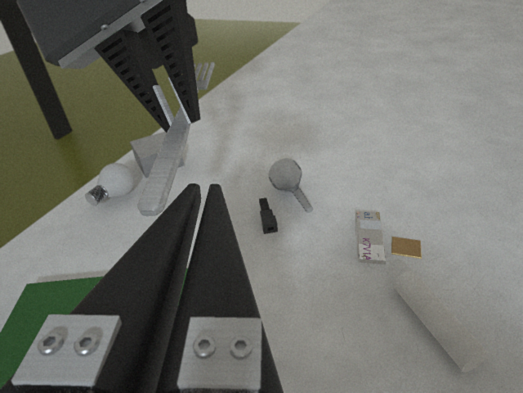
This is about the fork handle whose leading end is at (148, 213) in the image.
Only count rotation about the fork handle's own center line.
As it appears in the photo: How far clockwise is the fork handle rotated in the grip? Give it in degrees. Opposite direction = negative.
24
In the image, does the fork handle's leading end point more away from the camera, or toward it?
Toward
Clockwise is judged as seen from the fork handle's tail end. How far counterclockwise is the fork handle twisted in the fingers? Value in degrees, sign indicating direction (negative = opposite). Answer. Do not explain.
24
